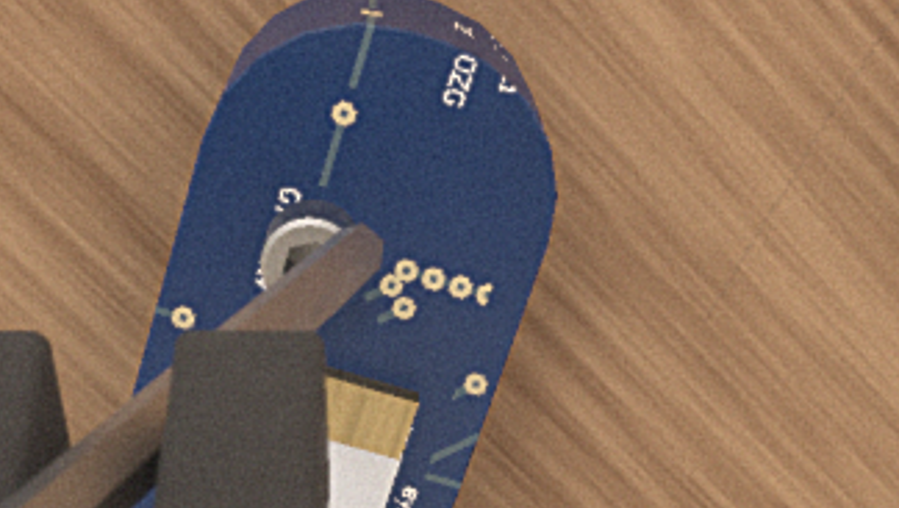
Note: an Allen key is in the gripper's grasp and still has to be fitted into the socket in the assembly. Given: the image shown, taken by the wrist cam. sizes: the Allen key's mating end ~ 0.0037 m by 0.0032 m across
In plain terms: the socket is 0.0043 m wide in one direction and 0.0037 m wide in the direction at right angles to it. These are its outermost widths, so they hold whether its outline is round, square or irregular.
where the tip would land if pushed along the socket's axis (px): (362, 206)
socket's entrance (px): (310, 268)
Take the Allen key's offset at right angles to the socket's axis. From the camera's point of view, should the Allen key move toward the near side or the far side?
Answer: Toward the far side.
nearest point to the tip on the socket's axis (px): (303, 314)
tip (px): (359, 248)
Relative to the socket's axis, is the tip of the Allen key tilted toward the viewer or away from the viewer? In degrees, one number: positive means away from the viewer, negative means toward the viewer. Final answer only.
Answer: 2
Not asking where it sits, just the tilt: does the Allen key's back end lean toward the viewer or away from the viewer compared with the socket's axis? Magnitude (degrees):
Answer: toward, 2°
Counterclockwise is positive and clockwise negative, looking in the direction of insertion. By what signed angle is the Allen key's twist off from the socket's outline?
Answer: +10°
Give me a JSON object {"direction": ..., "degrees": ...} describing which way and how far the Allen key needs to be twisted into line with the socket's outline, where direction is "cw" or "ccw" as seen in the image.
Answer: {"direction": "cw", "degrees": 10}
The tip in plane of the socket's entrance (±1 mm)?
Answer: no
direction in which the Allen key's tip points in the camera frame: [0.24, -0.31, 0.92]
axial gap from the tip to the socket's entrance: 0.0102 m
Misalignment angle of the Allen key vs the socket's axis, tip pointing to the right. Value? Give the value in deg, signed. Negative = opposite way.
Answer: 14
